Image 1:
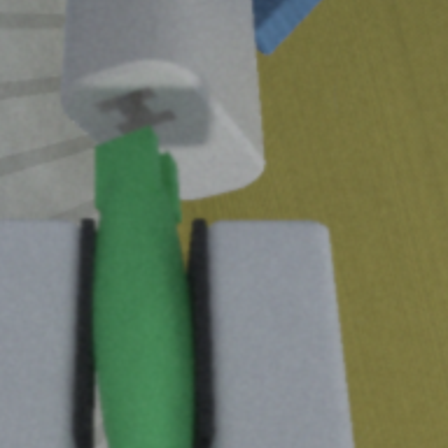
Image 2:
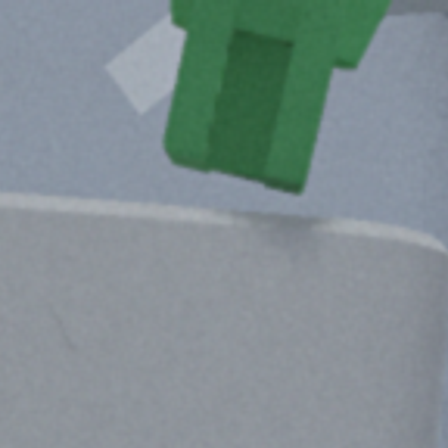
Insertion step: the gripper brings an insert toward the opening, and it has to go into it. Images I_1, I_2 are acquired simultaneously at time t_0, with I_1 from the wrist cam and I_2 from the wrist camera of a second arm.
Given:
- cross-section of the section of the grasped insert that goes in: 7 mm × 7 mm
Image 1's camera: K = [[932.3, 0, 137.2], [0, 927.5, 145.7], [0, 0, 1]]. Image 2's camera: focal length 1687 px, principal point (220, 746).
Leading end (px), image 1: (136, 153)
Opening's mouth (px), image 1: (135, 111)
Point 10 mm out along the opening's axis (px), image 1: (135, 188)
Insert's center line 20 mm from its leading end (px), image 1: (142, 300)
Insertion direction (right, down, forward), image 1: [0.00, -0.85, 0.53]
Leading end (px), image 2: (235, 174)
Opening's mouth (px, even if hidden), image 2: (293, 246)
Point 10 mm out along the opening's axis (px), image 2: (309, 30)
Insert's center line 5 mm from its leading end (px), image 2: (258, 68)
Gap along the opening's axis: 3.4 mm
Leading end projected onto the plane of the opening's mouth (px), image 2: (229, 246)
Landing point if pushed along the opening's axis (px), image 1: (136, 127)
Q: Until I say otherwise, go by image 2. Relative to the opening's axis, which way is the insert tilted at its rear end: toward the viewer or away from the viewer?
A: Toward
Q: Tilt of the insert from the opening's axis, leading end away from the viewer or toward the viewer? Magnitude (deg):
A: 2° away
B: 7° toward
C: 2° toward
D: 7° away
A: D
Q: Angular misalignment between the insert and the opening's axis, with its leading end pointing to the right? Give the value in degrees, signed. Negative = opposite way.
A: -9
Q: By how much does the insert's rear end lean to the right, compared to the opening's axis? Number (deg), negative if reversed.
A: 9
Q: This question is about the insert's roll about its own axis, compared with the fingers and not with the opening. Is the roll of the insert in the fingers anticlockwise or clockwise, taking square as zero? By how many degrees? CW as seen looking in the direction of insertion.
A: Anticlockwise, 27°
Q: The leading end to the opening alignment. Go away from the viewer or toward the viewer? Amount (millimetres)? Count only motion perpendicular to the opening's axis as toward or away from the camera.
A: Toward, 1.5 mm
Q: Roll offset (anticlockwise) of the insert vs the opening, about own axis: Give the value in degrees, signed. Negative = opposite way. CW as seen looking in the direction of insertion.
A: -1
